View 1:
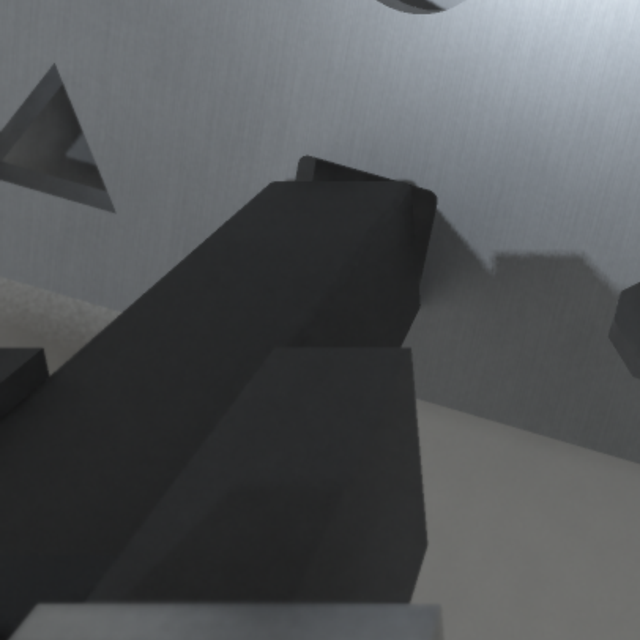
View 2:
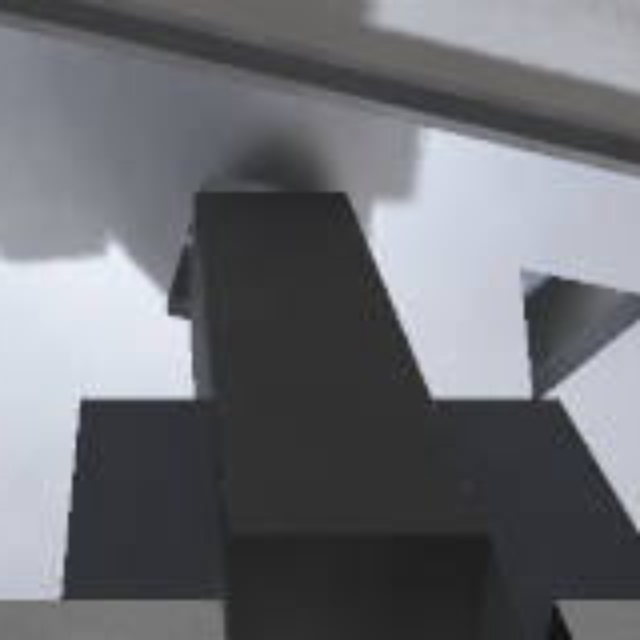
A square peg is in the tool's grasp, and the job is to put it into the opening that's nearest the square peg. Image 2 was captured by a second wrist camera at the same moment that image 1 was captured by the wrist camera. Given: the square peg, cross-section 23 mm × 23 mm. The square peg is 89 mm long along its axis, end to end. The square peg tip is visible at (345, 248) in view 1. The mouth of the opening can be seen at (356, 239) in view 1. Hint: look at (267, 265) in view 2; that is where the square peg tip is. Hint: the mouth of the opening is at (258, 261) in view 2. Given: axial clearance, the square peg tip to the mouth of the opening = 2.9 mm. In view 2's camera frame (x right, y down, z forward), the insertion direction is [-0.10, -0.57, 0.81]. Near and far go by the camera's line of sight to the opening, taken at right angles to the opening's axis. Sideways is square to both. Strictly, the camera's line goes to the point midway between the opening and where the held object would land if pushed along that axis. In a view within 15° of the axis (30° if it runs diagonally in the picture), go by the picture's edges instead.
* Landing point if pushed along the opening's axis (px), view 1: (352, 243)
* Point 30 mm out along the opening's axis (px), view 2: (297, 357)
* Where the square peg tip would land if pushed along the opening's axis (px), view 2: (263, 257)
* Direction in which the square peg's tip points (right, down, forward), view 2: [0.00, -0.52, 0.85]
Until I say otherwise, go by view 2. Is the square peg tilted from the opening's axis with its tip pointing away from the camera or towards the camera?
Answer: Away
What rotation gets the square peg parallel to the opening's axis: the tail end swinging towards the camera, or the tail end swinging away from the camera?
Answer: Away
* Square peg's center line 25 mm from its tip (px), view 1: (295, 315)
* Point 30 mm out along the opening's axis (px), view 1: (274, 306)
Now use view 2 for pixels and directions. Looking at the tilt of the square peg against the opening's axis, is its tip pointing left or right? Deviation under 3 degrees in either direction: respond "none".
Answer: Right
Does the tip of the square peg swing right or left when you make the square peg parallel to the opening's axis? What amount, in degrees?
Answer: 4 degrees left
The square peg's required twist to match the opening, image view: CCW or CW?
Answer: CW
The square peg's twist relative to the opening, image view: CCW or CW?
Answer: CCW
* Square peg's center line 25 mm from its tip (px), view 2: (282, 335)
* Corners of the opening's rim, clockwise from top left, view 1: (299, 152), (439, 193), (411, 323), (277, 284)
